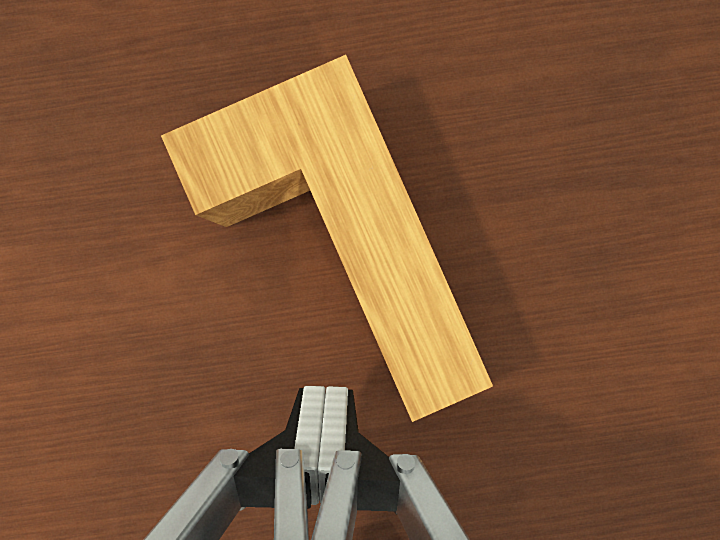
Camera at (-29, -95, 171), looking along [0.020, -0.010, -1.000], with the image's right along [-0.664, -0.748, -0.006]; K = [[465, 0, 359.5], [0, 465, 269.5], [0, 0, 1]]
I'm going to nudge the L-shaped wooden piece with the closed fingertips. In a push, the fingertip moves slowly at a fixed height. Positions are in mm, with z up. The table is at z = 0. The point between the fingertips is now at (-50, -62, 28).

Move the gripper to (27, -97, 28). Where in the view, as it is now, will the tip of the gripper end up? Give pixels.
(247, 141)

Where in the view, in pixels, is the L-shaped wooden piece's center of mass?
(344, 222)

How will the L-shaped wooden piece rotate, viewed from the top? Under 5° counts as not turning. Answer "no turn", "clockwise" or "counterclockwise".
clockwise
